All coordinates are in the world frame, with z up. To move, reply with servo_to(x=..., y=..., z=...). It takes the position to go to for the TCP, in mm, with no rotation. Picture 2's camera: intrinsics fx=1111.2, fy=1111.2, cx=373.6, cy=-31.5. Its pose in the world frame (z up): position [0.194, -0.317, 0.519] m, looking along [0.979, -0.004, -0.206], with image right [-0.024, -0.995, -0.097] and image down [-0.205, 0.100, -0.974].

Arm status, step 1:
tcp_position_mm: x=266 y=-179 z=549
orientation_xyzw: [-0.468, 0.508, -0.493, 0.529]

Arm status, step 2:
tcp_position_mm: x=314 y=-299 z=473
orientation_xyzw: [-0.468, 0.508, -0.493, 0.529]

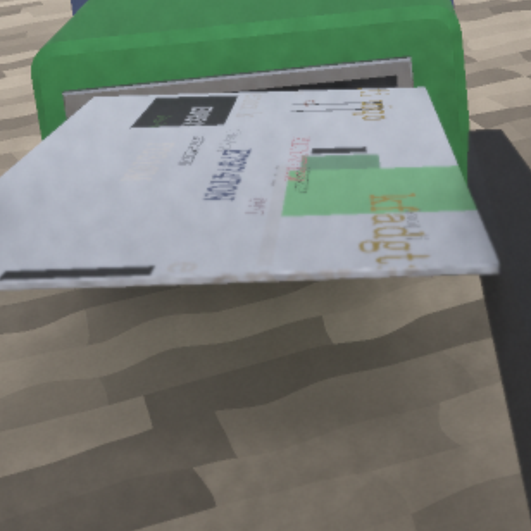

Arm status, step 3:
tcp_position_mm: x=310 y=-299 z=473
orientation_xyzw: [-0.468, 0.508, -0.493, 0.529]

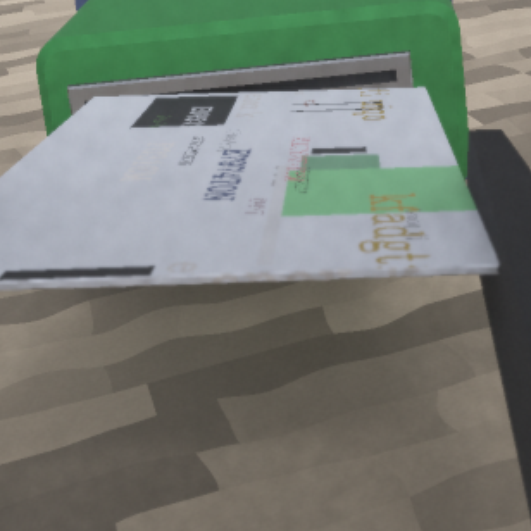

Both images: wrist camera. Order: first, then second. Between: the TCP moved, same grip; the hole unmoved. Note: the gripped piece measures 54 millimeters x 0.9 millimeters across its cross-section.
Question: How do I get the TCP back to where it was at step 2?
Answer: servo_to(x=314, y=-299, z=473)
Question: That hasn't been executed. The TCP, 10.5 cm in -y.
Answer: servo_to(x=310, y=-404, z=473)
